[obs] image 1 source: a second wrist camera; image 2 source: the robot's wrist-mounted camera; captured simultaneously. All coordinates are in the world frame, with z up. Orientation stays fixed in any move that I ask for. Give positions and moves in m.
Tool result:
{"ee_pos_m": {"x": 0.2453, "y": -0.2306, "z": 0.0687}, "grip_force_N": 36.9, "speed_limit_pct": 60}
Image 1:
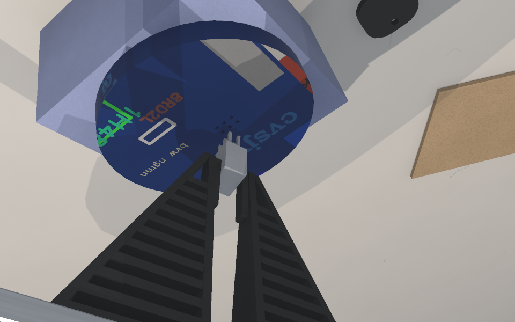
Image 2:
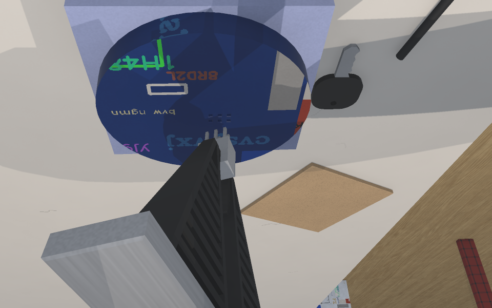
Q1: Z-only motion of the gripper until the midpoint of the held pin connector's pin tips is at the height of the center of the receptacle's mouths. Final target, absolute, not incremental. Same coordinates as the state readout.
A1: {"x": 0.2453, "y": -0.2306, "z": 0.0613}
